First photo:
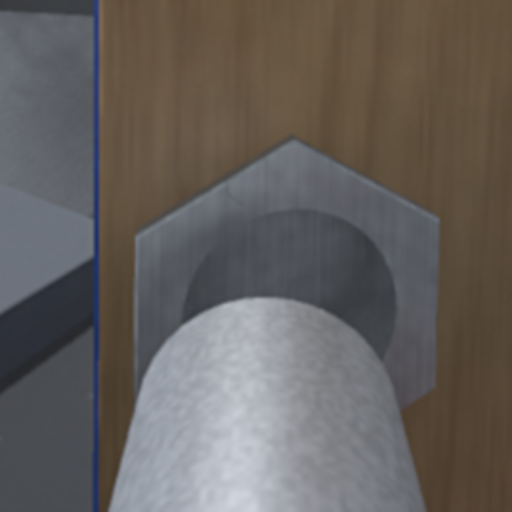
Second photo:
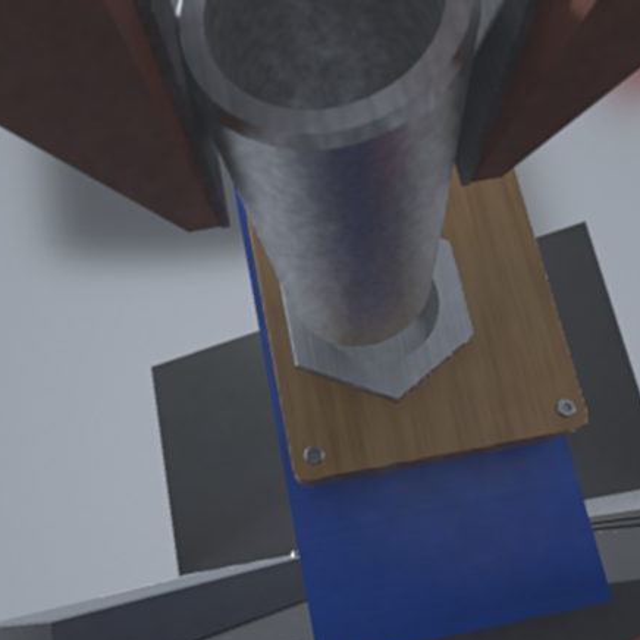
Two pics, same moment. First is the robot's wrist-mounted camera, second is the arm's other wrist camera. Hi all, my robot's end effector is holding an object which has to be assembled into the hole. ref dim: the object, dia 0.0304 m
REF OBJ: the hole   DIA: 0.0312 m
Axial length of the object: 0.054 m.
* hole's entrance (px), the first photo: (291, 316)
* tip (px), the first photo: (267, 425)
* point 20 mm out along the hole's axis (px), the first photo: (326, 433)
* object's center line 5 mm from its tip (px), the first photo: (267, 464)
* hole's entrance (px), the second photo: (375, 300)
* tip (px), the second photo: (358, 276)
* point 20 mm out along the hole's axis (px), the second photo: (387, 254)
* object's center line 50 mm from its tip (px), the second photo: (327, 44)
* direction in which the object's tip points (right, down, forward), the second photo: [0.11, 0.15, 0.98]
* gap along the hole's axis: 0.0162 m
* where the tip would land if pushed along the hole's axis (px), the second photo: (352, 311)
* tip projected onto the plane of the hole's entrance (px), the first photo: (249, 331)
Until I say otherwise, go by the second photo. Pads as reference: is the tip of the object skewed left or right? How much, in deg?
right, 6°
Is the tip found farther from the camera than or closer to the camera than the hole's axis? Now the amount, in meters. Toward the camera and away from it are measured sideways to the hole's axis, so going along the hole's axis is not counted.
closer, 0.0039 m
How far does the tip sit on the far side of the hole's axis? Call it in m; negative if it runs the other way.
-0.0039
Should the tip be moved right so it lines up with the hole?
yes
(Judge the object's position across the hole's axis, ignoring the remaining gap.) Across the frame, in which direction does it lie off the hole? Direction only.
left
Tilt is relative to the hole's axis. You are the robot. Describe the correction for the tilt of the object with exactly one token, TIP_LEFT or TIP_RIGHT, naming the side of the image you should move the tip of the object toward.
TIP_LEFT
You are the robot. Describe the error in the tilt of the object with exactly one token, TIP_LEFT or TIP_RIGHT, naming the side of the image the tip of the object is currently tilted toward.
TIP_RIGHT
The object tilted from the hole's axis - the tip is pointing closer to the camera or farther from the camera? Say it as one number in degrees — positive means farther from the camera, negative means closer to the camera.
4
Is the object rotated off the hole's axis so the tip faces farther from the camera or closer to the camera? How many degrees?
farther, 4°
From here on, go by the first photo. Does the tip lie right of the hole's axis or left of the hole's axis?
left
